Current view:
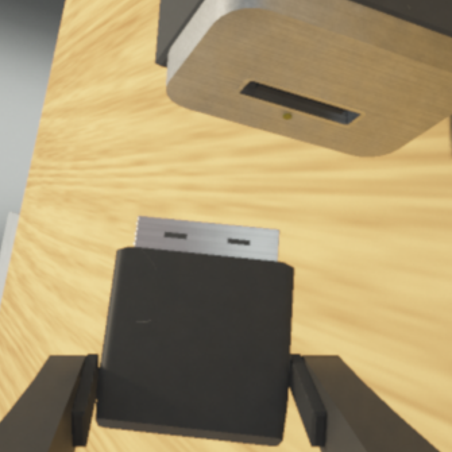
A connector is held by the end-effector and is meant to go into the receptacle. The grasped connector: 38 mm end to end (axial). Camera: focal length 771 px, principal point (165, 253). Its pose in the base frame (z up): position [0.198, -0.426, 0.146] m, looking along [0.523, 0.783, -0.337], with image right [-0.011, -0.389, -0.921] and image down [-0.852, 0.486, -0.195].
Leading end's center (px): (208, 227)
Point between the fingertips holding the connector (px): (193, 368)
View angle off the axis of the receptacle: 58 degrees
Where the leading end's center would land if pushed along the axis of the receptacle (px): (215, 77)
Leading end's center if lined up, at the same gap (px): (300, 248)
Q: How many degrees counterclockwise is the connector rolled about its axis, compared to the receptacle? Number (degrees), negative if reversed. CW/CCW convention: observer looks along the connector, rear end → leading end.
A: 23
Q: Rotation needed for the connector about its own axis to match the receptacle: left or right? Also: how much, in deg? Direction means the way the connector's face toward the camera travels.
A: Right, 23 degrees
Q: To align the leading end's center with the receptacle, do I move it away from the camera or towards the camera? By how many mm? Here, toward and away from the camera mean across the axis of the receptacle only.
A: Away, 10 mm
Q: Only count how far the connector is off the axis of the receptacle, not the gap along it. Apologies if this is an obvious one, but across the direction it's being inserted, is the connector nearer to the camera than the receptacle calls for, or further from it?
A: nearer
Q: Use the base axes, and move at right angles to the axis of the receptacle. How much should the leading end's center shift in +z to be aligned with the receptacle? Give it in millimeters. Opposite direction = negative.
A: -20
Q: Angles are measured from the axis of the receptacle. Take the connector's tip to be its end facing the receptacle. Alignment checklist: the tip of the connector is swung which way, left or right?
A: right
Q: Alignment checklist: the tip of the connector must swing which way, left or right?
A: left
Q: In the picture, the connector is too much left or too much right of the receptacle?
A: Too much left
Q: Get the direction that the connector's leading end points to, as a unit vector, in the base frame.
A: [0.98, -0.19, -0.05]
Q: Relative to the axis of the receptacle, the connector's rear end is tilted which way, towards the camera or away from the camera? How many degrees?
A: Towards, 1 degree
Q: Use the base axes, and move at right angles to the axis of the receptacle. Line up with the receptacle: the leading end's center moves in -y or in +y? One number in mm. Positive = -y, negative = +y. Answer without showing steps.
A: 0
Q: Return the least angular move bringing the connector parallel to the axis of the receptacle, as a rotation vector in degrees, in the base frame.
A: [-1, -3, 0]
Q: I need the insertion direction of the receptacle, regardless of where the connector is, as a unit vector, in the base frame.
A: [0.98, -0.19, 0.00]
